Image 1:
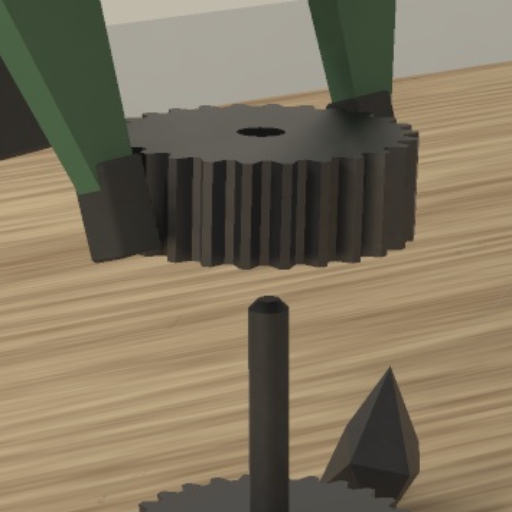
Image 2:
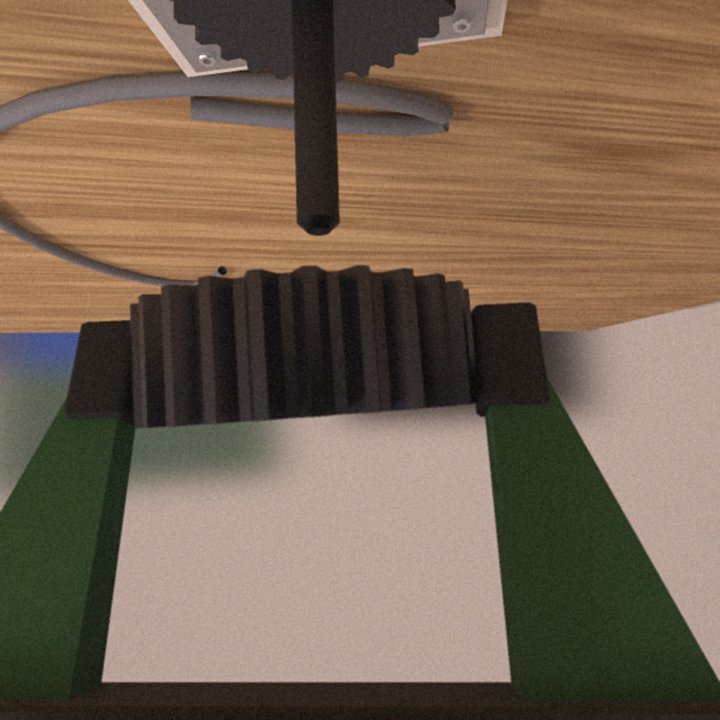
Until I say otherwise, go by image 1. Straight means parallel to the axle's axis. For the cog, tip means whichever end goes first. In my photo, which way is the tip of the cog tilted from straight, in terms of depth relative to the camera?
Toward the camera

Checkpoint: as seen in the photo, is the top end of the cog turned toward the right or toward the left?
right

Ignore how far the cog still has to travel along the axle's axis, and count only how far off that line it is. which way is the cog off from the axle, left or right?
left

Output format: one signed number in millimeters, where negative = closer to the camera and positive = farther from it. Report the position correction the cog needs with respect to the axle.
1.9

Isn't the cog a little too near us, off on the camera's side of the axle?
Yes
